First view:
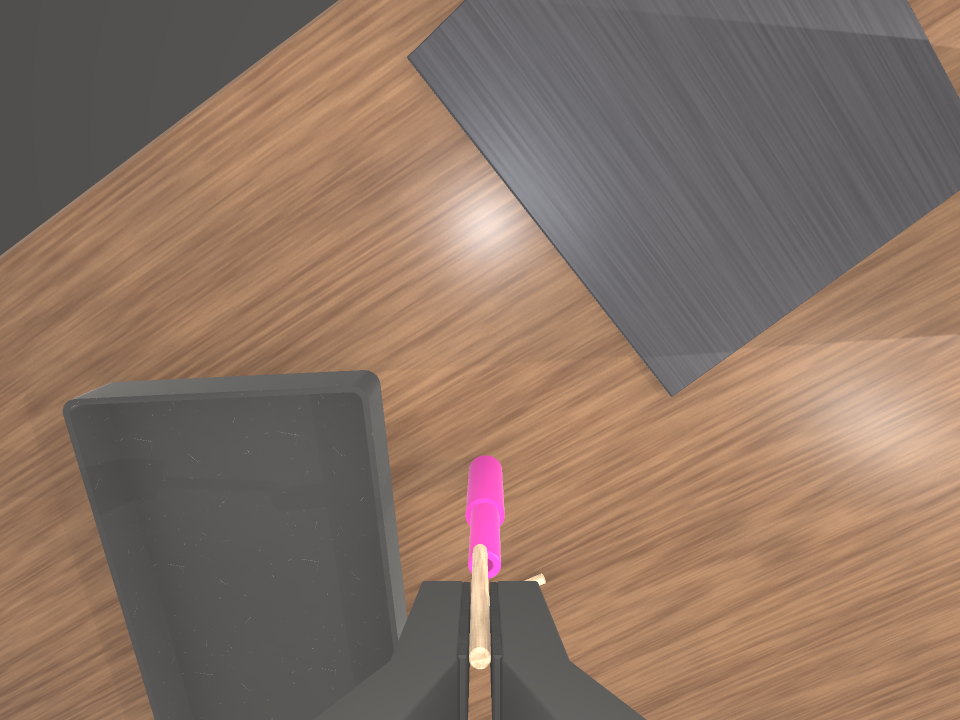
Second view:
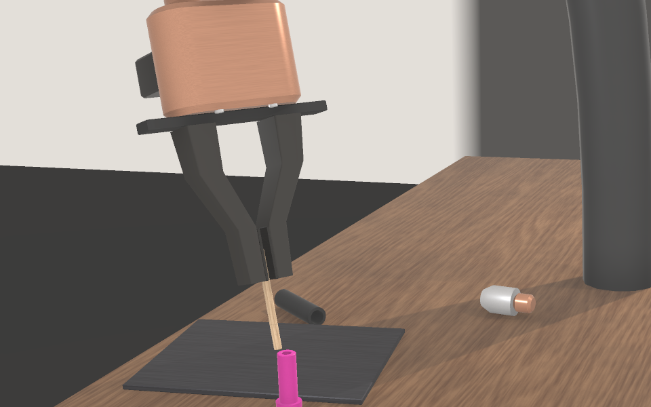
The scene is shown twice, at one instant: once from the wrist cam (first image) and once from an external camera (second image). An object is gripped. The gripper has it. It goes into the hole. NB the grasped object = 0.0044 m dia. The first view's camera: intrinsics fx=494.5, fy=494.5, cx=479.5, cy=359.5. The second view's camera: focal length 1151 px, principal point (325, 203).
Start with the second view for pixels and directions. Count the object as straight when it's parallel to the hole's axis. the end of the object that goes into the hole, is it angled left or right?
right
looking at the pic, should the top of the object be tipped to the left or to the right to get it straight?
right
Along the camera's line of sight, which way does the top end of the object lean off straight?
Away from the camera
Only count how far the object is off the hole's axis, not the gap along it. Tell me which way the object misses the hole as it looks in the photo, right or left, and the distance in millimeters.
Left, 4.4 millimeters
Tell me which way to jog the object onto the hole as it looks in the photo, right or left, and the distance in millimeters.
Right, 4.4 millimeters
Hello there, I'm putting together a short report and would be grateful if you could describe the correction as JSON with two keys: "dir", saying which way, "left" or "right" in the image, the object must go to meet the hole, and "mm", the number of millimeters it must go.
{"dir": "right", "mm": 4.4}
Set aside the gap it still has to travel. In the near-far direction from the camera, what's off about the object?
It's too far from the camera.
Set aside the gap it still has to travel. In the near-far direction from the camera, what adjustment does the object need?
Move it nearer the camera.
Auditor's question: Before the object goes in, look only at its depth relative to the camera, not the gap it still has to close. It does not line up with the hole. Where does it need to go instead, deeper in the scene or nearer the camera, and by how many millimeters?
Nearer the camera, 4.3 mm
